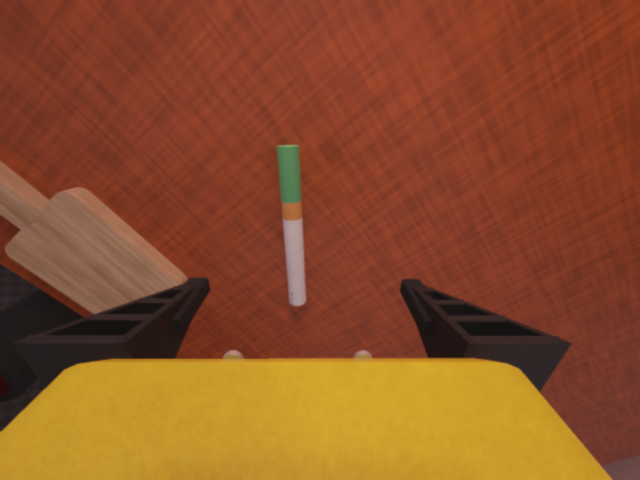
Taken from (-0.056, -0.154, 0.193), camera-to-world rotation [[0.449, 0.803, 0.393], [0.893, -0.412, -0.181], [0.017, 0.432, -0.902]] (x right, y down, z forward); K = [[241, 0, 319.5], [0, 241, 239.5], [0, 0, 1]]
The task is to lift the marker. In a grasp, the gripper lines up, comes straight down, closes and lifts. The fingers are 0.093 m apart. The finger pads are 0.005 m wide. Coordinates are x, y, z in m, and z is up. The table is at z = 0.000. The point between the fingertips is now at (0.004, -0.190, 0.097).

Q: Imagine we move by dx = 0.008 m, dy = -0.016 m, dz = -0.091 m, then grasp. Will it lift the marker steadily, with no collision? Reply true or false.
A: true

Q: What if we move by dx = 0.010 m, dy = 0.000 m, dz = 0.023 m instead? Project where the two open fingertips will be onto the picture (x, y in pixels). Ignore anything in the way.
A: (203, 334) and (424, 334)

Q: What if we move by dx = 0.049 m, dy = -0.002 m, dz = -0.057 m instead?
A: (276, 287) and (394, 287)

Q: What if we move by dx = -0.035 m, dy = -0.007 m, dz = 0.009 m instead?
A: (132, 240) and (364, 243)

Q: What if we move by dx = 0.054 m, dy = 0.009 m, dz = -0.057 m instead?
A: (291, 286) and (409, 286)
